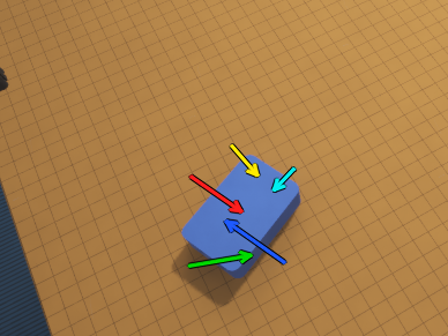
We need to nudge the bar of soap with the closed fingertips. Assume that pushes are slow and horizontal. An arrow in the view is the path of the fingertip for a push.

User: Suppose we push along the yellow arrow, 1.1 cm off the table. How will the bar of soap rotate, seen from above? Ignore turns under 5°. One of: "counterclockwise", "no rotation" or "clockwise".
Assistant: clockwise
